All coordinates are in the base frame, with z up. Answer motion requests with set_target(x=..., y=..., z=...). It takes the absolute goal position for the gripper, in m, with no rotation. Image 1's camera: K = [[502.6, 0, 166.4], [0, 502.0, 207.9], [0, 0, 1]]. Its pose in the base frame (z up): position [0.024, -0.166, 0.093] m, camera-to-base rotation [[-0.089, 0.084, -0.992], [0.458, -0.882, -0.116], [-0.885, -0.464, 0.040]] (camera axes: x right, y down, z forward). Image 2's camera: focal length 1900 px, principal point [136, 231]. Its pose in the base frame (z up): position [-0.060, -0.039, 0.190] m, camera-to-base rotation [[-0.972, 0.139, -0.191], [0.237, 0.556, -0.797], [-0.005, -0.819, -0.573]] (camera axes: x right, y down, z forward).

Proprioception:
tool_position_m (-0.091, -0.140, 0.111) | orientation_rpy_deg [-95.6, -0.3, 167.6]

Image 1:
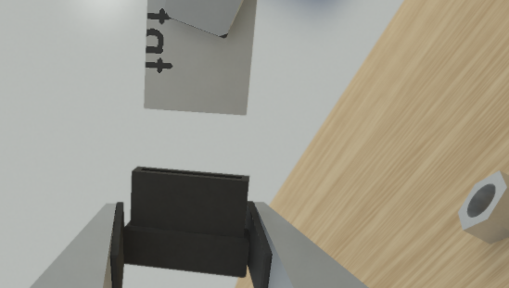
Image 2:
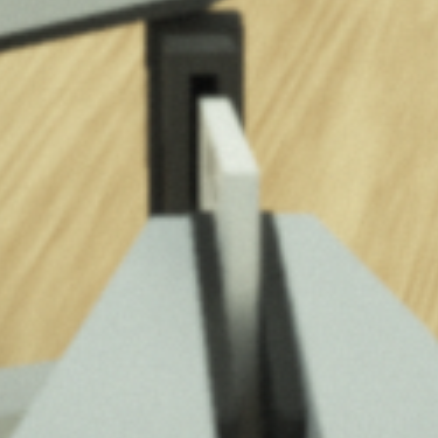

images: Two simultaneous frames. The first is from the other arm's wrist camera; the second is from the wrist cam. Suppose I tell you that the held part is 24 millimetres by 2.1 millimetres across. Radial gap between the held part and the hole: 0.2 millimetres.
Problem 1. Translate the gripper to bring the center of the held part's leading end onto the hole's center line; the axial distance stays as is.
set_target(x=-0.091, y=-0.140, z=0.111)
